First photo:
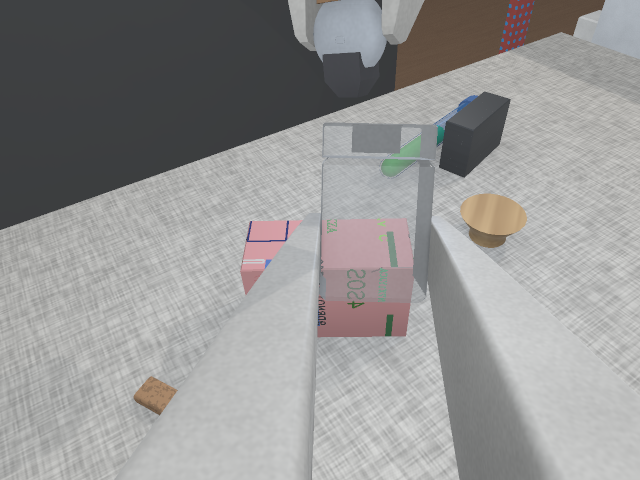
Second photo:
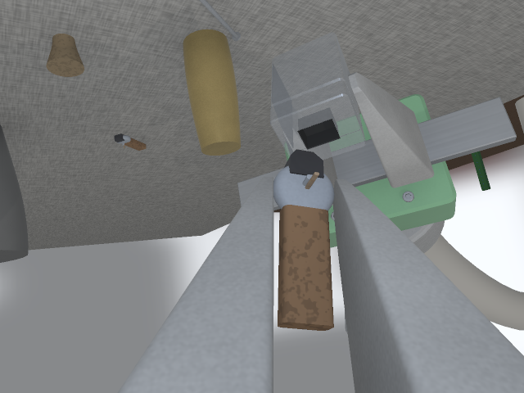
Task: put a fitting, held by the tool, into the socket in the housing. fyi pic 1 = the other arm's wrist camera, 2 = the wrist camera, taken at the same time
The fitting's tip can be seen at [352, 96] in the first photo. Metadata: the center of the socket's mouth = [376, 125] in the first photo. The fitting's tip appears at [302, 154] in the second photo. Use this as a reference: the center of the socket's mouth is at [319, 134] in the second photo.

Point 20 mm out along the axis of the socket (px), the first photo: [380, 24]
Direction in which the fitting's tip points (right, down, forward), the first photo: [0.09, 0.92, 0.39]
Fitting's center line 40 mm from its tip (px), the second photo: [305, 297]
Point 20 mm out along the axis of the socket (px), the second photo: [324, 185]
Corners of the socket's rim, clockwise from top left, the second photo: [298, 131], [331, 119], [339, 138], [307, 148]
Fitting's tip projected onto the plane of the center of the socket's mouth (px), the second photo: [302, 140]
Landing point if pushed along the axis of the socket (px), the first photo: [351, 124]
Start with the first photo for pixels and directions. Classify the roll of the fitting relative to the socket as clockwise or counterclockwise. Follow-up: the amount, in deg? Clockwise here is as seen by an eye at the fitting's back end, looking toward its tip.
Clockwise, 40°
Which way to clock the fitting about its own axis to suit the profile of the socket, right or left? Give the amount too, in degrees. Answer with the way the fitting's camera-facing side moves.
Right, 40°
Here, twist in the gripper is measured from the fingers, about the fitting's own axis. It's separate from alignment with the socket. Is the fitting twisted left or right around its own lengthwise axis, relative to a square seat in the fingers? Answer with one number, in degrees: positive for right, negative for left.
-12
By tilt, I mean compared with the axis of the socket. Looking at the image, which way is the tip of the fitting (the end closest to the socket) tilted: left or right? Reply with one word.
right
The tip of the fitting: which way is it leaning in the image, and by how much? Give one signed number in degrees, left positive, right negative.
-5°
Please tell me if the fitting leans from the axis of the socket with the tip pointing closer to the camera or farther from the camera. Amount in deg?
Farther, 12°
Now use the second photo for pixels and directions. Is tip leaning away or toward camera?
toward
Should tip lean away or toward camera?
away
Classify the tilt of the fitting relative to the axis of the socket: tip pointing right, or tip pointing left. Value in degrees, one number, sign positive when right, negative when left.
2
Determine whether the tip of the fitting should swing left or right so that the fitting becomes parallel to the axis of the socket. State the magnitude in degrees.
Left, 2°
